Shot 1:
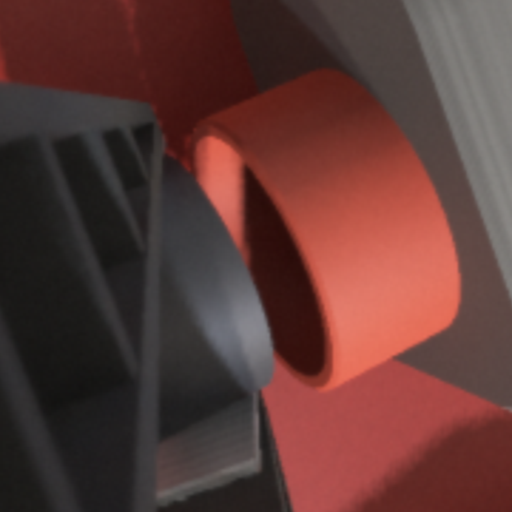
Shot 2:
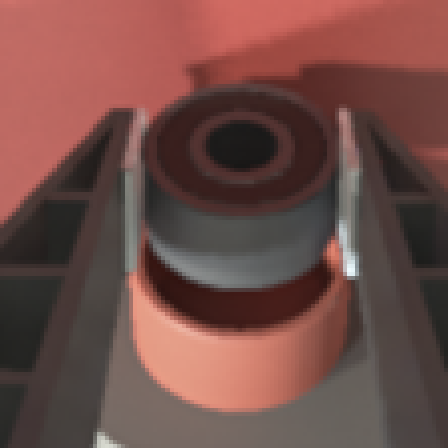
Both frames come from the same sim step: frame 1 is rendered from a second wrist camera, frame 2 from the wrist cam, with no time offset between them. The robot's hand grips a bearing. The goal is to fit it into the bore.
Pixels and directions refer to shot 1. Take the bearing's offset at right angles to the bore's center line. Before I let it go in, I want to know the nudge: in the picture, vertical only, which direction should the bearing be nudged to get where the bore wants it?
Down

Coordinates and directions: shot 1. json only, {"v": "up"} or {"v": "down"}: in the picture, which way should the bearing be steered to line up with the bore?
{"v": "down"}

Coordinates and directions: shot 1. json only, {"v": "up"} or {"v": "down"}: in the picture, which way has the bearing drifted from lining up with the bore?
{"v": "up"}

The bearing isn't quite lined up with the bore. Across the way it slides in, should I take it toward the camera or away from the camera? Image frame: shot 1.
toward

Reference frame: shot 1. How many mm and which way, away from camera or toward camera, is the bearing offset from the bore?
2.5 mm away from the camera.

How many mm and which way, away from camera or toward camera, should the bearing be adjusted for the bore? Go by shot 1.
2.5 mm toward the camera.
